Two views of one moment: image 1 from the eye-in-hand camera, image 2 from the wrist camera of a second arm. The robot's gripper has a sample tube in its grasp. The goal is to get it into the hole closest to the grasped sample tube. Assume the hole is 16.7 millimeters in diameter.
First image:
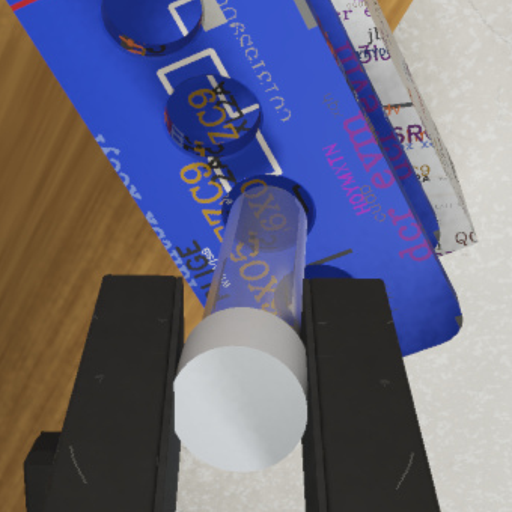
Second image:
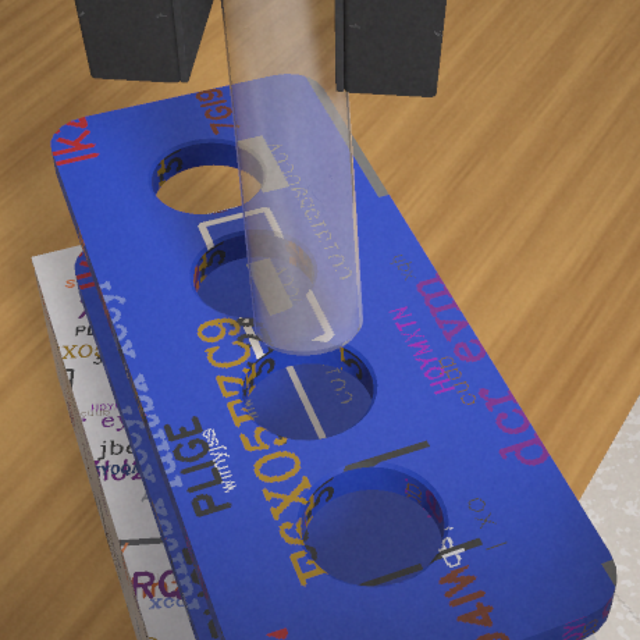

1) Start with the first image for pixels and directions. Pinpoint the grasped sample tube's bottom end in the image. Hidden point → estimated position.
(267, 220)
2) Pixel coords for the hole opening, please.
(267, 214)
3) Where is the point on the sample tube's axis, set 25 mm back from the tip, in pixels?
(257, 283)
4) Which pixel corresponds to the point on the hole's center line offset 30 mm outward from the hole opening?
(270, 331)
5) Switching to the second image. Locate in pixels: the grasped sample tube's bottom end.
(309, 329)
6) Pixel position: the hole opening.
(308, 386)
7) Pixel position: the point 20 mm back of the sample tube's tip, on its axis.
(297, 184)
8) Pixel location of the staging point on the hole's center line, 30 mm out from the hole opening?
(301, 208)
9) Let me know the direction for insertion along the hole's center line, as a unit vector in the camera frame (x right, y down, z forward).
[-0.02, 0.74, 0.67]
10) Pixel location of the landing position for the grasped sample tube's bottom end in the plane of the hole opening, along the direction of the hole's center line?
(310, 365)
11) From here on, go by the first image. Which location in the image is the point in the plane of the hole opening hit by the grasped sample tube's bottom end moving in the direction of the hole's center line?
(267, 198)
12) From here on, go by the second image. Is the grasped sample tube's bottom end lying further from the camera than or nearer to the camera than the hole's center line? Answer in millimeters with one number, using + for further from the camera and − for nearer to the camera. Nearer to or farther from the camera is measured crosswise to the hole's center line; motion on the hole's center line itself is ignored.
4
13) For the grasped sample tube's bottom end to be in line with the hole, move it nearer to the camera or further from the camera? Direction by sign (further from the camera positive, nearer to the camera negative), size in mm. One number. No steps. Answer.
-4
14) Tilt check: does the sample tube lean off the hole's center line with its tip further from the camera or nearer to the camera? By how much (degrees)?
16 degrees nearer
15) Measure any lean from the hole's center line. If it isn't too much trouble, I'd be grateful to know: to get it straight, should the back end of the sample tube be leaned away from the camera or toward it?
Toward
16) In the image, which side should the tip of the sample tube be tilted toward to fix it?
Left
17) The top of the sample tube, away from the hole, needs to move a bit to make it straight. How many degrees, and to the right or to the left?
2° to the right
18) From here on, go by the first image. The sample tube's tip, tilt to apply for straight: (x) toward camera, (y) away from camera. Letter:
x
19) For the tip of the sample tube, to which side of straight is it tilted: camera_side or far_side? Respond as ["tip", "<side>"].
["tip", "far_side"]
